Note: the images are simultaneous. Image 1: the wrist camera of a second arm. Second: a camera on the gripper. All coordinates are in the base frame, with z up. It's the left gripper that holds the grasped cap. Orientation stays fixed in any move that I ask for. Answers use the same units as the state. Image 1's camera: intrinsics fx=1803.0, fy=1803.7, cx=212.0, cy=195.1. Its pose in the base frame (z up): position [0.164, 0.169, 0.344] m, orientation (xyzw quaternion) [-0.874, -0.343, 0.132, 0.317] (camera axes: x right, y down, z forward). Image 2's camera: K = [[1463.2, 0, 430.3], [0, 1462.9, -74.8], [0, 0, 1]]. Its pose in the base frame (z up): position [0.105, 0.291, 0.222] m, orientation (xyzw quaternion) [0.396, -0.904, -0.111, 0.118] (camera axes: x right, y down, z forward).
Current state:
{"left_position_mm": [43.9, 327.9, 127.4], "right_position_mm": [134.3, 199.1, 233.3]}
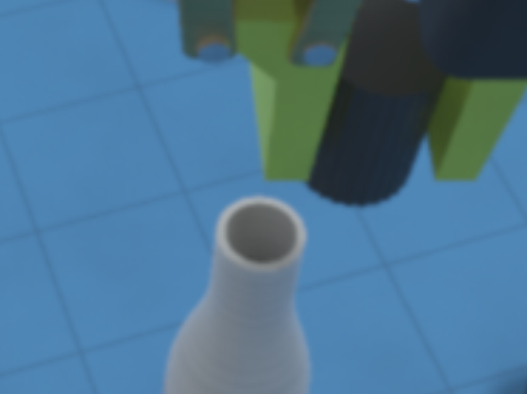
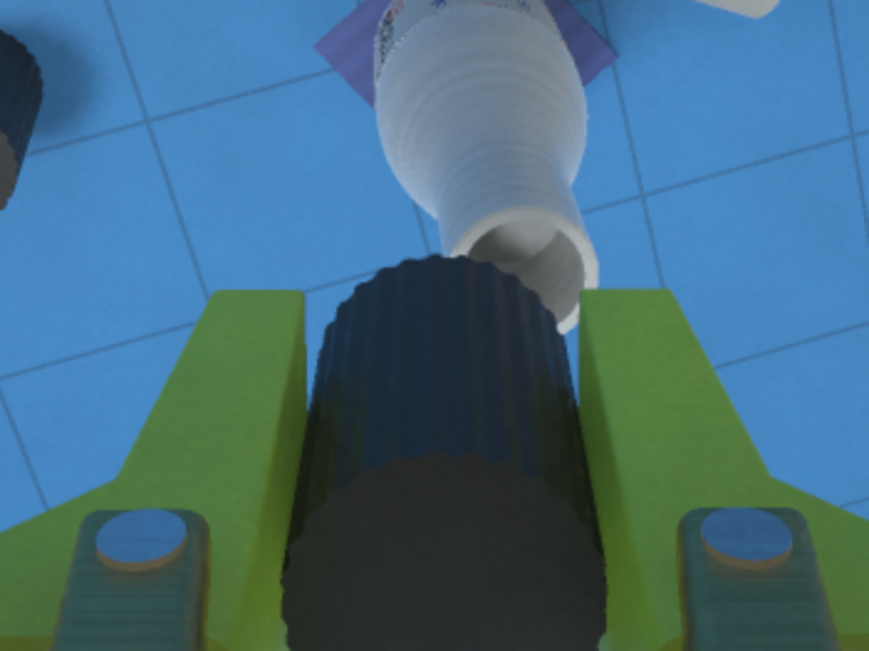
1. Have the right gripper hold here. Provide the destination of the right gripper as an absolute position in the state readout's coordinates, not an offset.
[134.3, 199.1, 233.3]
